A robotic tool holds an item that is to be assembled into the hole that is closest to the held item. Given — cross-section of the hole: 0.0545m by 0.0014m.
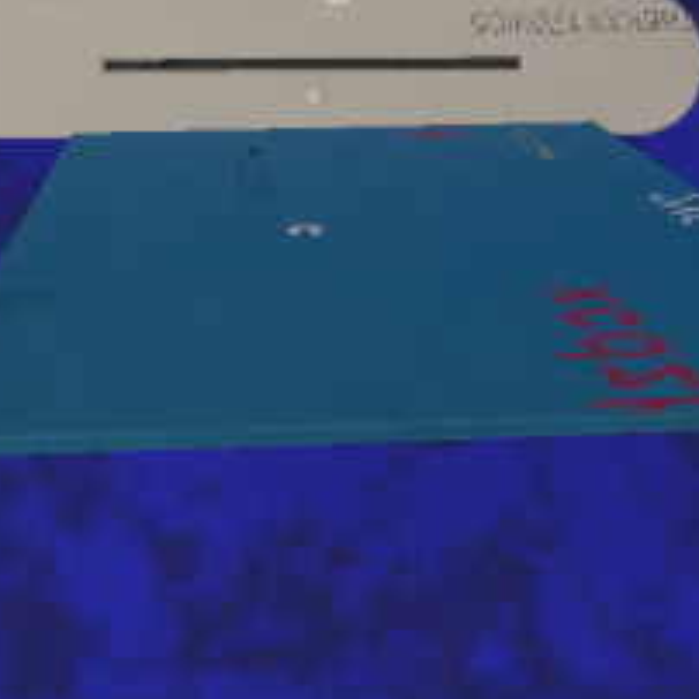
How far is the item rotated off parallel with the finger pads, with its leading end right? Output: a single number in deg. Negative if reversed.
-5

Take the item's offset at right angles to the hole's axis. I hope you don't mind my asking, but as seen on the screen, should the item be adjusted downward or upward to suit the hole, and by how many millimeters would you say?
Downward, 0.9 mm

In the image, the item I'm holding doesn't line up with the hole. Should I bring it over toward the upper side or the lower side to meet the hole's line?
lower

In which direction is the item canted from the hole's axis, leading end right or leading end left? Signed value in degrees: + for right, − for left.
-5

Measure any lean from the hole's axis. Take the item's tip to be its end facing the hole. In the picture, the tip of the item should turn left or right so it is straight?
right

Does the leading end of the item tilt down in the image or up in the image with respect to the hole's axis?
Down

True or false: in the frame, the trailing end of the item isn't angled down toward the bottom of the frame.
True

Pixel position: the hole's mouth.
(312,64)

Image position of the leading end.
(336,131)

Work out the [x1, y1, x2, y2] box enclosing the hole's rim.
[112, 58, 514, 71]

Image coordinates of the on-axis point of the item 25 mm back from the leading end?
(357,178)

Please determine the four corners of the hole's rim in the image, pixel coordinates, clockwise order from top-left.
(112,60), (514,58), (514,69), (112,71)

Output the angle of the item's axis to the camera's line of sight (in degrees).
10

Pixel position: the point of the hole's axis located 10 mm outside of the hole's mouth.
(310,79)

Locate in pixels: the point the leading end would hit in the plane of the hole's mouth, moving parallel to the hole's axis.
(340,58)

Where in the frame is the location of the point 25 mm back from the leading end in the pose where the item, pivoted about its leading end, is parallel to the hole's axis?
(332,197)

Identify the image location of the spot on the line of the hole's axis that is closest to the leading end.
(301,139)
